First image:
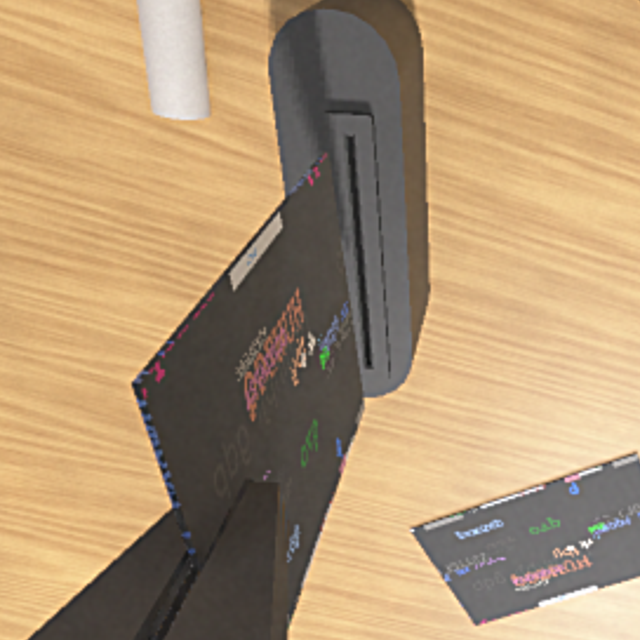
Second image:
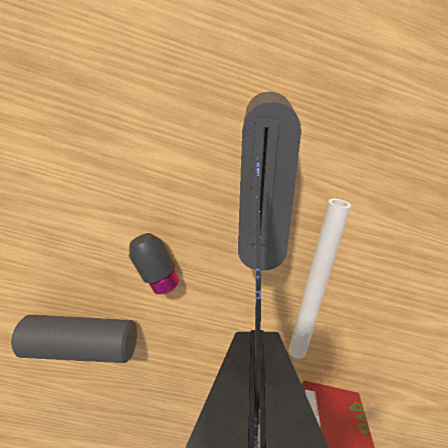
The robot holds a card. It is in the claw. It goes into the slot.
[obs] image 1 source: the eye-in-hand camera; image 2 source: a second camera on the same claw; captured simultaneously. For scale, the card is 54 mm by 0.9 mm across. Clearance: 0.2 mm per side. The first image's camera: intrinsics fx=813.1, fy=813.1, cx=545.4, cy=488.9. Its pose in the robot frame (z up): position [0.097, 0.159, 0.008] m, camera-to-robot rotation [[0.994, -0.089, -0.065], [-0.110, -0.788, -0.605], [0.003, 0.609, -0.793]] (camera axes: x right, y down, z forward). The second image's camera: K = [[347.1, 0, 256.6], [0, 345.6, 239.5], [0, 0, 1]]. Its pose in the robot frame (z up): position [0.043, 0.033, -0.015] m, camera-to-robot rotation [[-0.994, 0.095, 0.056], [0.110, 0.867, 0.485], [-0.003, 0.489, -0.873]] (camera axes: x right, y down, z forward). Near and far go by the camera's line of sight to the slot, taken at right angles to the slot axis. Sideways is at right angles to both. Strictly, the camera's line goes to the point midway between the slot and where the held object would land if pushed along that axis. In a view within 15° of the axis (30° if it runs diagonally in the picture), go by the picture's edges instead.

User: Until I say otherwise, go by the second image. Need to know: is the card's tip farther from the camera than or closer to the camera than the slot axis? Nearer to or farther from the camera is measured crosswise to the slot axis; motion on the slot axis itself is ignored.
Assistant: Farther
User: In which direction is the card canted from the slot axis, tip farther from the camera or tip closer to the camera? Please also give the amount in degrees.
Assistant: 0.8° closer
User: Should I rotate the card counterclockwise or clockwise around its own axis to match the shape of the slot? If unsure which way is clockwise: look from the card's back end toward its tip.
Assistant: Clockwise
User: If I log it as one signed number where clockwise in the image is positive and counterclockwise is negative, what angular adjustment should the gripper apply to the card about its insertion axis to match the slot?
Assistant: 2.8°
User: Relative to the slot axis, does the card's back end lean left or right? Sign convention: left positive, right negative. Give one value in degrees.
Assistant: -0.2
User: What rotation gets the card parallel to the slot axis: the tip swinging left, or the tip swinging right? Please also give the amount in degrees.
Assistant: 0.2° right
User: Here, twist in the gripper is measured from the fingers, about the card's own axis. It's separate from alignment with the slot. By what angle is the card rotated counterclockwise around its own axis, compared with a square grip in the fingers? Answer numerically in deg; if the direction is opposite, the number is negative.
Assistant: -0.5
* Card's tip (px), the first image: [346, 291]
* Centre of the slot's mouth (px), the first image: [359, 261]
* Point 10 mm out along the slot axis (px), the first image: [351, 279]
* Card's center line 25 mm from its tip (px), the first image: [319, 348]
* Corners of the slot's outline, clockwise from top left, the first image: [346, 141], [352, 141], [370, 363], [365, 363]
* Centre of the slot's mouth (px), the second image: [262, 186]
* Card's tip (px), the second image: [257, 217]
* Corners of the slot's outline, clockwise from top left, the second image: [264, 130], [268, 130], [260, 235], [257, 234]
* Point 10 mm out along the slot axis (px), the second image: [262, 194]
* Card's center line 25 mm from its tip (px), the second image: [257, 248]
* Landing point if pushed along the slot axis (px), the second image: [257, 194]
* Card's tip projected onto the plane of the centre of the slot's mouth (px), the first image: [368, 245]
